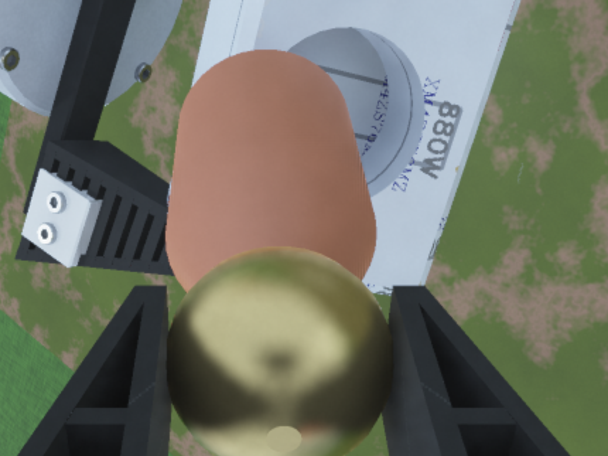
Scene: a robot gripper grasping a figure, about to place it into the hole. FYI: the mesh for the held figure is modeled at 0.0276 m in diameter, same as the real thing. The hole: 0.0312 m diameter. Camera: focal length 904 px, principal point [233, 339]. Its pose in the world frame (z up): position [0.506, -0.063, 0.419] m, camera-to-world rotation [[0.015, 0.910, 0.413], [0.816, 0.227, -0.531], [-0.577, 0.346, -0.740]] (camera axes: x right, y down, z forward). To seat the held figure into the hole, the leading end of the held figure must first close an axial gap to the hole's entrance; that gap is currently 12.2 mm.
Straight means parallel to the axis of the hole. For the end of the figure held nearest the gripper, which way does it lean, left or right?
left
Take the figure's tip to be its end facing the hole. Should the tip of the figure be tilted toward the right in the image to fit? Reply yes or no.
no
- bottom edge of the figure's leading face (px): [262, 206]
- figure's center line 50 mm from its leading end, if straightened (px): [360, 223]
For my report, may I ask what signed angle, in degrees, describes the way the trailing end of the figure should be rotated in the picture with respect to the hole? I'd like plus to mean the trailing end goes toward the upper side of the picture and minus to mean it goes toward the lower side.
+13°
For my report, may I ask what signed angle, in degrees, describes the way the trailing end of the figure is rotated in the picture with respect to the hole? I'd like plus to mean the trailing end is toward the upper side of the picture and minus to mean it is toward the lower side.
-13°
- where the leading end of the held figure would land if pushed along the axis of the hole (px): [248, 119]
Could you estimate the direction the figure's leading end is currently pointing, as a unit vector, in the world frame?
[-0.22, -0.56, -0.80]
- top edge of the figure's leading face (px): [265, 51]
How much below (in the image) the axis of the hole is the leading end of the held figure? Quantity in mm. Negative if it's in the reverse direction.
-0.8
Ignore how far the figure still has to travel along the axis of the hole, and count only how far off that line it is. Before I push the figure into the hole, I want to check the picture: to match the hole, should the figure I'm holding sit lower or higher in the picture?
lower
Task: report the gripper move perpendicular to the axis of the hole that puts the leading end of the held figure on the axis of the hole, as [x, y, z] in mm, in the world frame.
[1.1, 11.5, -11.8]
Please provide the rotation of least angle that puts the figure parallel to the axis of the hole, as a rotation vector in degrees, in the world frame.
[-11, -9, 9]
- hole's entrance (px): [340, 120]
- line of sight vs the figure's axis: 24 degrees
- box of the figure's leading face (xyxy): [181, 52, 346, 206]
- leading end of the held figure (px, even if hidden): [264, 133]
